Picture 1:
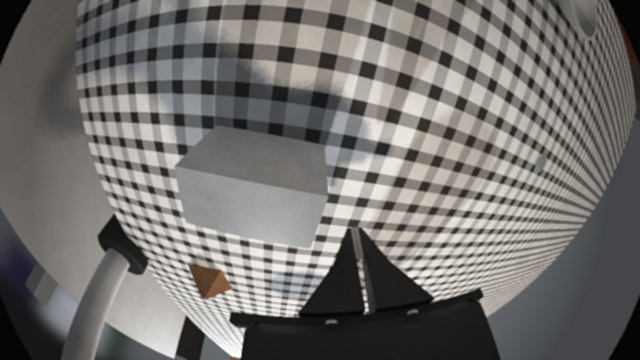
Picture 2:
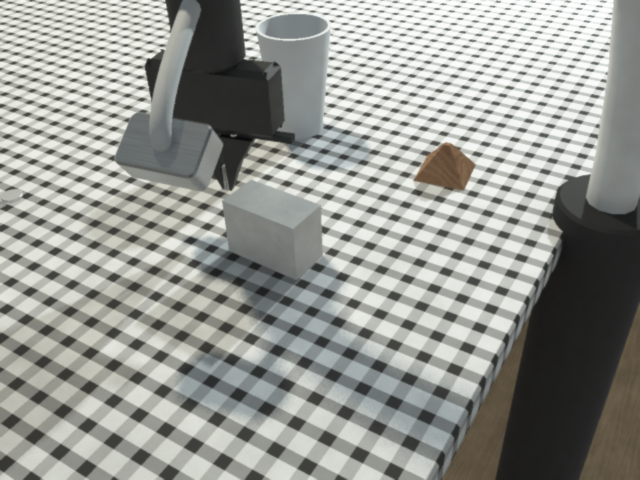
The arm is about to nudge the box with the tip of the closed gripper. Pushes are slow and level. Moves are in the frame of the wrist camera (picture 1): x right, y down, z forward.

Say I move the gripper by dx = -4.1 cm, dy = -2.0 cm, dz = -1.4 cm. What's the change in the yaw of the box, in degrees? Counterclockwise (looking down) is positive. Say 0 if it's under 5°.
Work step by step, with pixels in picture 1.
The push goes from [353, 229] to [282, 200].
In picture 1, it goes mostly left.
The center of mass is at [256, 181]. Projected to the push's height, it's at [254, 188].
The push's line passes through the center of mass.
Pushing left, through the center of mass, slides it with almost no turn.
Answer: 0
